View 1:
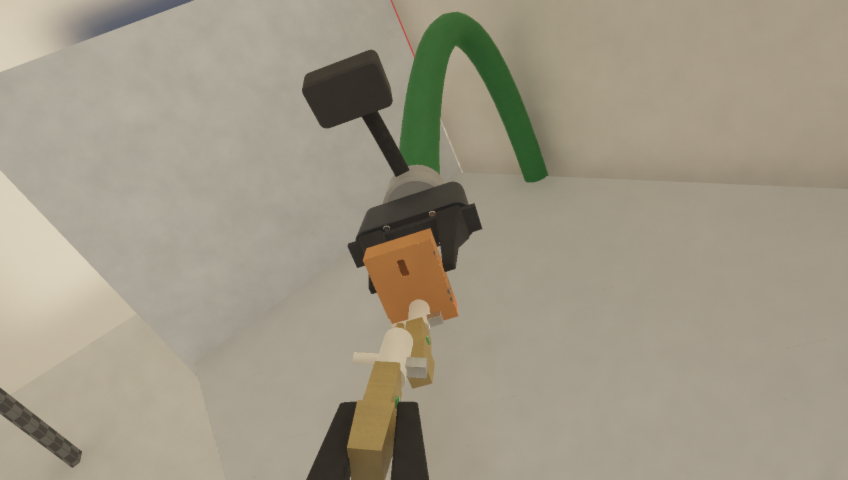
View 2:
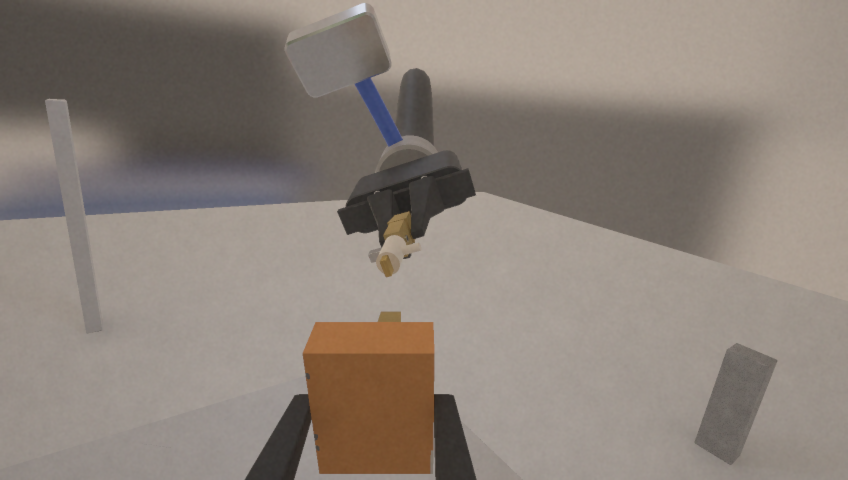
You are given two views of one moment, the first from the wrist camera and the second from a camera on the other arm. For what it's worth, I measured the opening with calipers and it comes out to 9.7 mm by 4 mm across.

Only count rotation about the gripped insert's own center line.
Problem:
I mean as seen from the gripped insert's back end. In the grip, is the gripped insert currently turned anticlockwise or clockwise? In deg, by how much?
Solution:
0 degrees
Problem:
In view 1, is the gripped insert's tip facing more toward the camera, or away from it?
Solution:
away
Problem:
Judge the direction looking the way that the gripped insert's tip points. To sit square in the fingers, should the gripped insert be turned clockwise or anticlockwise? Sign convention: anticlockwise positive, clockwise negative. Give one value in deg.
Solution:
0
